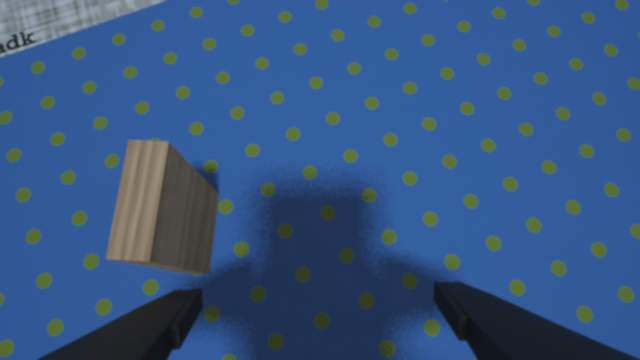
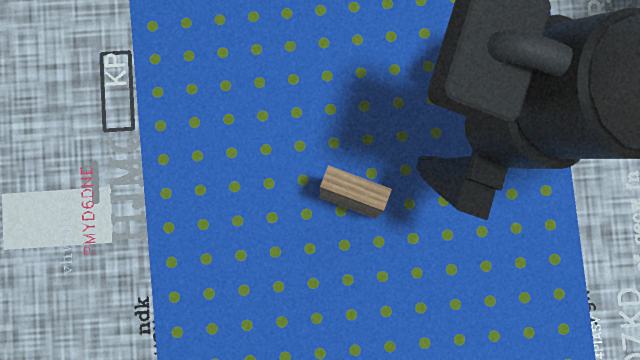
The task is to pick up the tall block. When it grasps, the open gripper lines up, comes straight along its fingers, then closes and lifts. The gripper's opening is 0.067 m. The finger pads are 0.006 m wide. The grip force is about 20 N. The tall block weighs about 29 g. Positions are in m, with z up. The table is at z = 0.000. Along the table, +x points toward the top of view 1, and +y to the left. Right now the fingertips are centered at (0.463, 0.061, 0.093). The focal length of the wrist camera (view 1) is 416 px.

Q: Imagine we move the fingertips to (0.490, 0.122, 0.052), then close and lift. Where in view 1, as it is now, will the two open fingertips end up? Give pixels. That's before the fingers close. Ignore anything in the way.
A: (81, 228) and (249, 223)

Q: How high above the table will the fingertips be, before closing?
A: 0.052 m

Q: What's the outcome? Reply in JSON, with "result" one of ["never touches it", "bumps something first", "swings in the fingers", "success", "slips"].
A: {"result": "success"}

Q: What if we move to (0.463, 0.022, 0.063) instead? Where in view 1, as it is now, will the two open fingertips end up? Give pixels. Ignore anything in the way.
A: (333, 297) and (519, 292)

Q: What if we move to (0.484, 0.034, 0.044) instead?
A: (301, 245) and (462, 241)

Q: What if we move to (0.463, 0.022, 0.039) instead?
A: (330, 297) and (491, 293)
